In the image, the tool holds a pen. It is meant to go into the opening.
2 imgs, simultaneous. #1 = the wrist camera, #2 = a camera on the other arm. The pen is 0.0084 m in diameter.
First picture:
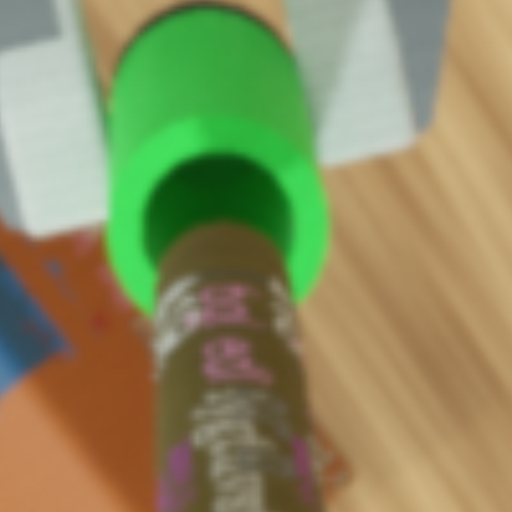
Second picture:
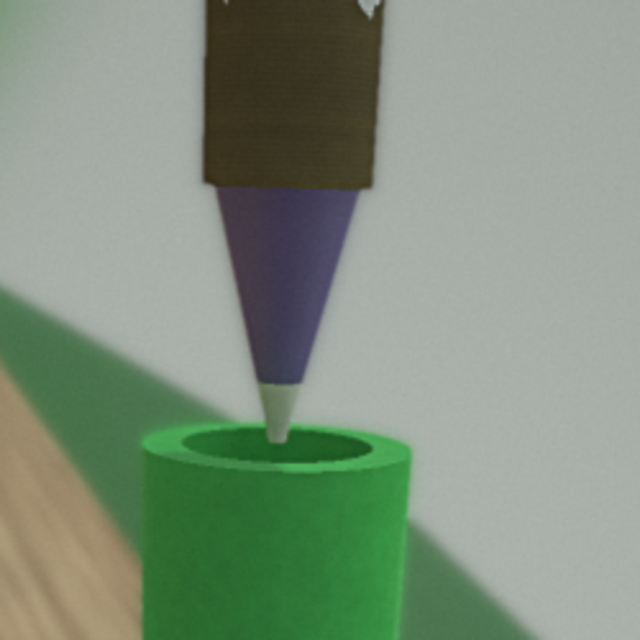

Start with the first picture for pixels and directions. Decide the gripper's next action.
It's lined up and straight, so push it straight in.
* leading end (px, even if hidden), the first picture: [218, 230]
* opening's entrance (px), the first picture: [218, 230]
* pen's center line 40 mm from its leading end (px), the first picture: [239, 471]
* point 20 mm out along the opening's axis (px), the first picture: [227, 337]
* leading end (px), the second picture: [277, 441]
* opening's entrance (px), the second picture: [276, 444]
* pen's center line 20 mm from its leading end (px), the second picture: [294, 3]
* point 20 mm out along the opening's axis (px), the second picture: [294, 7]
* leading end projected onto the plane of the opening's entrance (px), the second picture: [276, 444]
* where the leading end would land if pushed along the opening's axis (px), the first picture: [218, 230]
